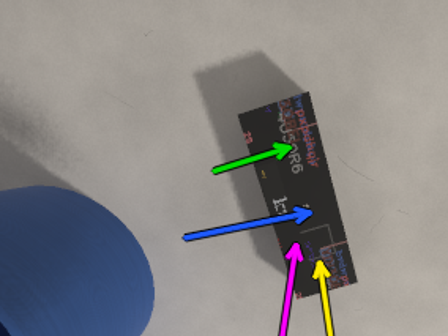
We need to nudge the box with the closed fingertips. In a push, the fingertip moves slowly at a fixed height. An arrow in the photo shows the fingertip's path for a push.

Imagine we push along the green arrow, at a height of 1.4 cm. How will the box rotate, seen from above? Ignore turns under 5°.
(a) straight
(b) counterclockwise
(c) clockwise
c
